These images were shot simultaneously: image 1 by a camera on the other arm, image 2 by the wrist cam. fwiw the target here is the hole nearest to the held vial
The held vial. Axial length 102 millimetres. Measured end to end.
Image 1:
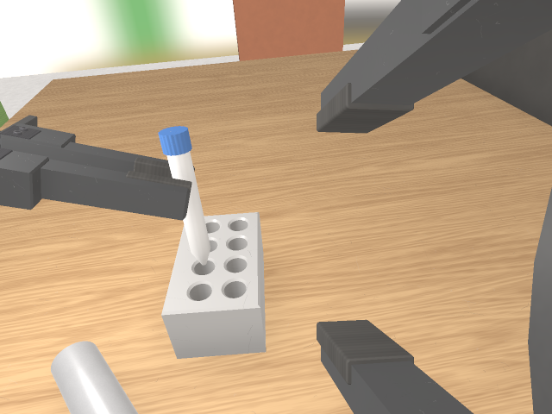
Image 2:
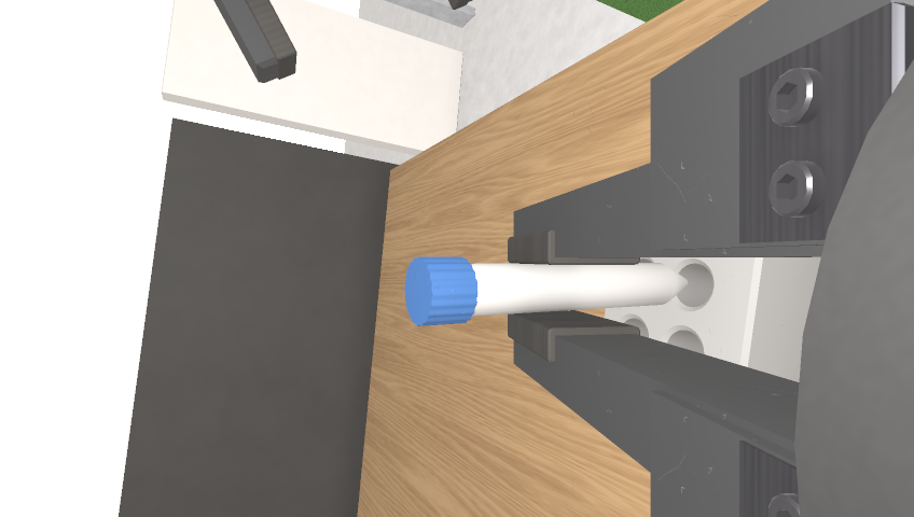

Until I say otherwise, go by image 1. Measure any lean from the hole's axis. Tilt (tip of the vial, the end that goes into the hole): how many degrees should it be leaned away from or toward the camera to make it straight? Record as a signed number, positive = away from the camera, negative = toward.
7°
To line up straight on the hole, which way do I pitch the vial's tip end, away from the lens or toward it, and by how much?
Away from the lens, 7°
